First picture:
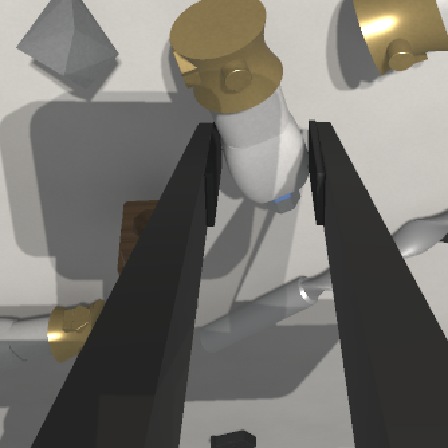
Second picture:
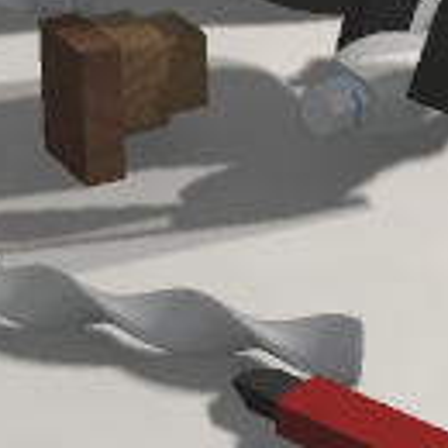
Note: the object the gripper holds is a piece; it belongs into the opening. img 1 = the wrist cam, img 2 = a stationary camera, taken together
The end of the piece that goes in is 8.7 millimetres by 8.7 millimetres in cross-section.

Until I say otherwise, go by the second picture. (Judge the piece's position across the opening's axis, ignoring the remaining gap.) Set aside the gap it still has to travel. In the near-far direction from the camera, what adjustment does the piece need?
Move it farther from the camera.

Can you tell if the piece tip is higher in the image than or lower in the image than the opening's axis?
Lower
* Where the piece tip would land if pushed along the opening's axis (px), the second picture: (277, 120)
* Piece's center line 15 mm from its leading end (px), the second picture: (376, 89)
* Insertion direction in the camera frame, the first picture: [0.01, 0.68, 0.73]

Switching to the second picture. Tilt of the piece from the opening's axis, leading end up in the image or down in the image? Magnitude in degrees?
5 degrees down

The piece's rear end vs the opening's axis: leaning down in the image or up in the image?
Up
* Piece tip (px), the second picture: (317, 111)
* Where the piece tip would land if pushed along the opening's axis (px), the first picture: (282, 217)
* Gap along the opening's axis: 8 mm
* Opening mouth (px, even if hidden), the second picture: (189, 57)
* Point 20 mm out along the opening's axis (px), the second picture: (279, 37)

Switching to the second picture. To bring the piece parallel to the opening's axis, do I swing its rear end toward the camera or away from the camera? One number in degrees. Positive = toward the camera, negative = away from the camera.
12

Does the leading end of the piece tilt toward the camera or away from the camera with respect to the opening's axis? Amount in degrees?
12 degrees toward
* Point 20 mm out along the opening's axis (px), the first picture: (140, 176)
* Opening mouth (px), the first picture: (151, 224)
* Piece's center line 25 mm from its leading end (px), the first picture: (258, 134)
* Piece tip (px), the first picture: (282, 198)
